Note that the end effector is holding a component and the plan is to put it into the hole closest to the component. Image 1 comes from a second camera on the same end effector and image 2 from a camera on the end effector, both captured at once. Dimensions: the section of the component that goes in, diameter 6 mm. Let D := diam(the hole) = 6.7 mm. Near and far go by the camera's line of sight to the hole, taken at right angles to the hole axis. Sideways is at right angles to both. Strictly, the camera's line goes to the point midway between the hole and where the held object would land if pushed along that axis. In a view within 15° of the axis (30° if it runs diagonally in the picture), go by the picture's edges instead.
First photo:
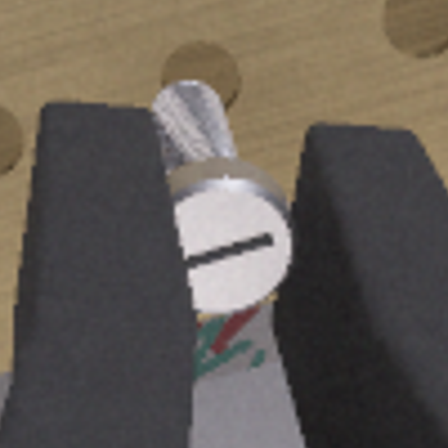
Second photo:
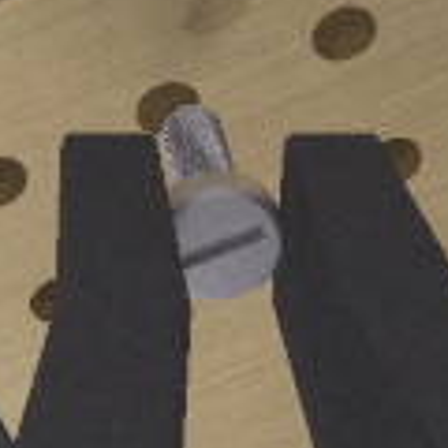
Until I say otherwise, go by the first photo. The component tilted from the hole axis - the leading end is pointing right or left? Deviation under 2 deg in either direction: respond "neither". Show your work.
Leading end at (186, 111)
20 mm back along its center line: (215, 227)
If it were straight, that would be at (182, 167)
The difference has a component of 34.5 px right
At about 13.6 px/mm, that's 34.5 / 13.6 = 2.5 mm
Its rear end leans asin(2.5 / 20) = 7° that way, so its leading end points left
Answer: Left
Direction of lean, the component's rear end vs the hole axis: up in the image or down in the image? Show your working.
Leading end at (186, 111)
20 mm back along its center line: (215, 227)
If it were straight, that would be at (182, 167)
The difference has a component of 61.3 px down in the image
At about 13.12 px/mm, that's 61.3 / 13.12 = 4.7 mm
Its rear end leans asin(4.7 / 20) = 14° that way, so its leading end points up in the image
Answer: Down
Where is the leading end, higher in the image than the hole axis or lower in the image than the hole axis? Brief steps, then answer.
Leading end at (186, 111), hole at (200, 80)
Gap along the axis ≈ 5.7 mm
Pushed straight in, it lands at (187, 97)
Its miss has a component of 16.8 px down in the image
Scale that way ≈ 11.76 px/mm
Offset = 16.8 / 11.76 = 1.4 mm
Answer: Lower
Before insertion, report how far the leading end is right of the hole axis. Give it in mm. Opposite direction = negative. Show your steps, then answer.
Leading end at (186, 111), hole at (200, 80)
Gap along the axis ≈ 5.7 mm
Pushed straight in, it lands at (187, 97)
Its miss has a component of 13.2 px left
Scale that way ≈ 12.07 px/mm
Offset = 13.2 / 12.07 = 1.1 mm
Answer: -1.1
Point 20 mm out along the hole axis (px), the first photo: (198, 132)
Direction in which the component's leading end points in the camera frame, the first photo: [-0.01, -0.44, 0.90]
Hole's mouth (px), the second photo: (168, 108)
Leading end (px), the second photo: (192, 130)
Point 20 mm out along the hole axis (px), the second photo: (218, 239)
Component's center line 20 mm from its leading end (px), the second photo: (216, 227)
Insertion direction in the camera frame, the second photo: [-0.16, -0.62, 0.77]
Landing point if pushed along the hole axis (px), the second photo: (178, 95)
